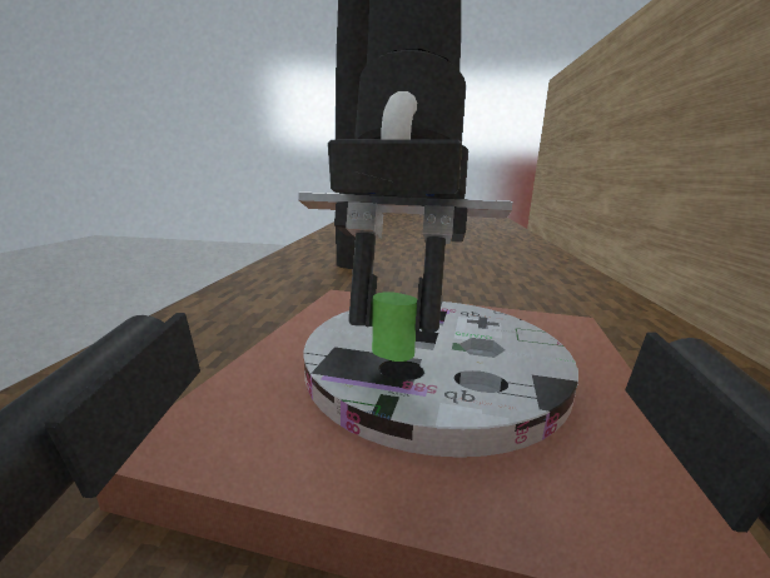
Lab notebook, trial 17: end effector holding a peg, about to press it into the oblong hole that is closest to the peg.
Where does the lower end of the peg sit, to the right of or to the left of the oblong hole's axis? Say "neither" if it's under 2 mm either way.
Left
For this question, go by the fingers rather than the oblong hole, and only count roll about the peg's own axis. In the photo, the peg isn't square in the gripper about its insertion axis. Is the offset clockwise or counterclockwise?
Clockwise
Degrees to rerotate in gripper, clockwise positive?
-24°
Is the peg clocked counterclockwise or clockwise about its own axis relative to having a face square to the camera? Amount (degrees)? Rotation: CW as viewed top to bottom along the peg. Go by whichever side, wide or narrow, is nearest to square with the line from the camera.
Clockwise, 31 degrees
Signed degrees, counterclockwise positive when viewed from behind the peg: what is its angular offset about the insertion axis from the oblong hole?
-19
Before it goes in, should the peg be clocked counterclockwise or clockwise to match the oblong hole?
counterclockwise
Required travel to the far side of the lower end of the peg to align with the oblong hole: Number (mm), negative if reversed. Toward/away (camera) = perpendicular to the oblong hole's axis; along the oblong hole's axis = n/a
-2.1
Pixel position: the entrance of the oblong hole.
(401, 369)
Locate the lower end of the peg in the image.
(393, 352)
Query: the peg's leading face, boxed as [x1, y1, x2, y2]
[372, 343, 414, 361]
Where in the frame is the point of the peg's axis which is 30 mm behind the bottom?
(394, 307)
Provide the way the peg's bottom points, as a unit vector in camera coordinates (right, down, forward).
[-0.03, 0.95, 0.32]
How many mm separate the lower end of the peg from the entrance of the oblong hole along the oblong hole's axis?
11.1 mm
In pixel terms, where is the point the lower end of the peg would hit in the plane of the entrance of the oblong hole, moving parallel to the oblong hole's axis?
(392, 367)
